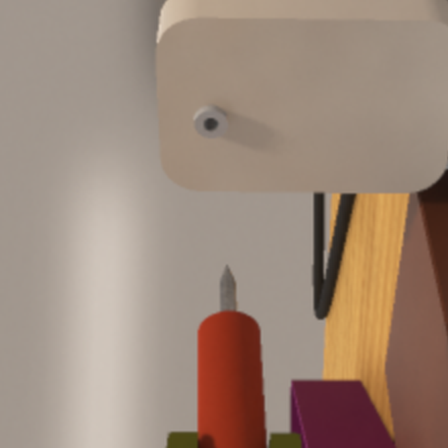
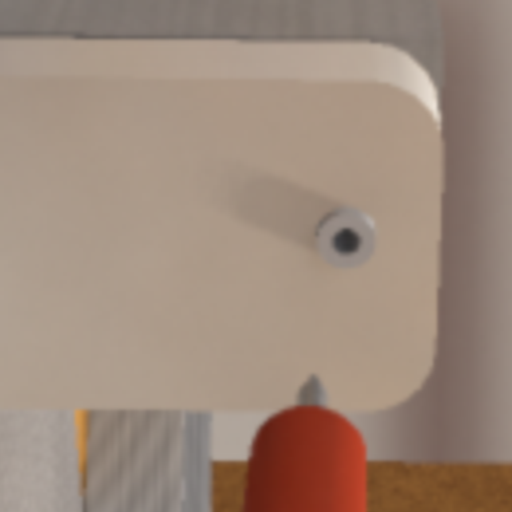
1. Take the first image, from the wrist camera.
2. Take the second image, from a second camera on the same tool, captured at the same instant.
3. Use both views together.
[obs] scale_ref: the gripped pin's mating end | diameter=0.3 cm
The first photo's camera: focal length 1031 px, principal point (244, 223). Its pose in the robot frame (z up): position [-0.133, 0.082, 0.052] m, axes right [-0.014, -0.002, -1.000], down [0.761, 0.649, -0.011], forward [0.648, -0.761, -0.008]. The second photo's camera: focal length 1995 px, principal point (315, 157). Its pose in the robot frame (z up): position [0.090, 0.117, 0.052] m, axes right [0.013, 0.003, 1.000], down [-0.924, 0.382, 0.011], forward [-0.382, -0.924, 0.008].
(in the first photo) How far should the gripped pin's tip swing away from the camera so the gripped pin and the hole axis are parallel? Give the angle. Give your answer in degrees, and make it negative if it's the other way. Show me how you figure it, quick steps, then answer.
If it were straight, the gripped pin would be seen about 43° from end-on
It's seen about 44° from end-on
Its tail end leans 44 - 43 = 1° farther from the camera, so its tip points closer to the camera
Answer: 1

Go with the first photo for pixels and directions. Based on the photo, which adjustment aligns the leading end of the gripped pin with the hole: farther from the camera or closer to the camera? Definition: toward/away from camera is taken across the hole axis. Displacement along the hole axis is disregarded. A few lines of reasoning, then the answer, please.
The first photo: tip at (227, 265), hole at (211, 124)
The second photo: tip at (314, 375), hole at (346, 241)
Let g be the gap along the axis, d the offset away from the first photo's camera, and s the offset to the right in the first photo
s ≈ 4.0 mm
In the first photo it looks 25.5 mm out along the axis: 0.57 g + 0.82 d - 0.01 s = 25.5
In the second photo it looks 13.0 mm out along the axis: 0.42 g - 0.9 d - 0.08 s = 13.0
Solving: g = 39.5 mm, d = 3.7 mm
Answer: Closer

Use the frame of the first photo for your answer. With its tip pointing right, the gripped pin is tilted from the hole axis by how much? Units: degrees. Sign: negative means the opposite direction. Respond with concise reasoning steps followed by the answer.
Tip at (227, 265)
30 mm back along its center line: (231, 396)
If it were straight, that would be at (224, 393)
The difference has a component of 6.8 px right
At about 6.23 px/mm, that's 6.8 / 6.23 = 1.1 mm
Its tail end leans asin(1.1 / 30) = 2° that way, so its tip points left
Answer: -2

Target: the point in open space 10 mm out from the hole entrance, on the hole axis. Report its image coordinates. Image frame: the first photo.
(209, 153)

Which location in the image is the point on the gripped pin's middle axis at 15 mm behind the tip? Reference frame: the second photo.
(308, 450)

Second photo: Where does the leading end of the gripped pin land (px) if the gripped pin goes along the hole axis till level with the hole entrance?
(313, 212)

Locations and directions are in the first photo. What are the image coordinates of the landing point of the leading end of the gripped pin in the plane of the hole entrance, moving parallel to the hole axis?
(229, 139)

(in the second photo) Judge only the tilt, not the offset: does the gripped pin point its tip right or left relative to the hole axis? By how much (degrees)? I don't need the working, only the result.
2° right

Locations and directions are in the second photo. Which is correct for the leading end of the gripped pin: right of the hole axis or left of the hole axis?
Left

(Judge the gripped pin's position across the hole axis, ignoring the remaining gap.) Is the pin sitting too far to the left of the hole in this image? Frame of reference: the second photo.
Yes
